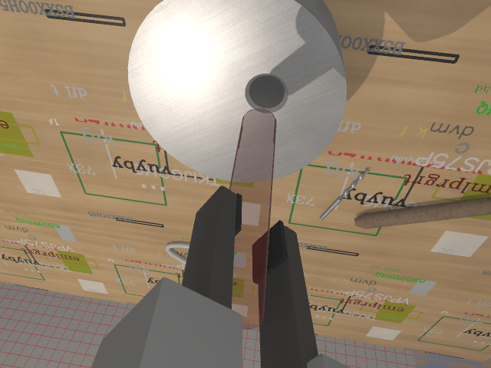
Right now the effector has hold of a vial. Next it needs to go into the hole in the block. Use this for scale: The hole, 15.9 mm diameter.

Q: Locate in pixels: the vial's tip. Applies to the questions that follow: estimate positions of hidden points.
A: [259, 121]

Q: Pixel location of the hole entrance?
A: [266, 94]

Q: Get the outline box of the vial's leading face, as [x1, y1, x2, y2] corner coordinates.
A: [244, 108, 274, 134]

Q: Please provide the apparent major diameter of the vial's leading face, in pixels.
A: 31 px

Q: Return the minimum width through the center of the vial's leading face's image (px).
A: 26 px

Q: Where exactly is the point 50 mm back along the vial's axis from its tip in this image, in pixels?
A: [246, 219]

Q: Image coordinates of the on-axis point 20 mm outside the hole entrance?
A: [261, 119]

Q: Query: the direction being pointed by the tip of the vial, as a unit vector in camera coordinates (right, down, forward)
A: [0.10, -0.72, 0.69]

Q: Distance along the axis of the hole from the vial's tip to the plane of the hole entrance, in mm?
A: 19.5 mm

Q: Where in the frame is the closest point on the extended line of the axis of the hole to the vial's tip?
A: [261, 118]

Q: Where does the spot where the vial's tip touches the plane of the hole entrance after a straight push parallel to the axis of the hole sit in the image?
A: [264, 97]

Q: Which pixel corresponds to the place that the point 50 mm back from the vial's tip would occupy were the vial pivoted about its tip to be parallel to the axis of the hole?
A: [240, 214]

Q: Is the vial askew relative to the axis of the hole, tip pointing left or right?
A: left

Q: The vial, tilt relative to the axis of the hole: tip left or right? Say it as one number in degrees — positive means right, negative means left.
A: -3

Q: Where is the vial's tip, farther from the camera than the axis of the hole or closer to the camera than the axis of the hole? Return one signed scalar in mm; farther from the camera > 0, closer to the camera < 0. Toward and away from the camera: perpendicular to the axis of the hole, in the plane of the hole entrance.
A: 1.8

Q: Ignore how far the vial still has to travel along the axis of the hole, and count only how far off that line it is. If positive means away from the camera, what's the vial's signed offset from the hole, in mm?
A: +1.8 mm

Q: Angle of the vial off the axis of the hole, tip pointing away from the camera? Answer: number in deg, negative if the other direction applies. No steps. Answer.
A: -2

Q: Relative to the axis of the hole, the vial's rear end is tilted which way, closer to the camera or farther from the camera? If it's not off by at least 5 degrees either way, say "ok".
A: ok
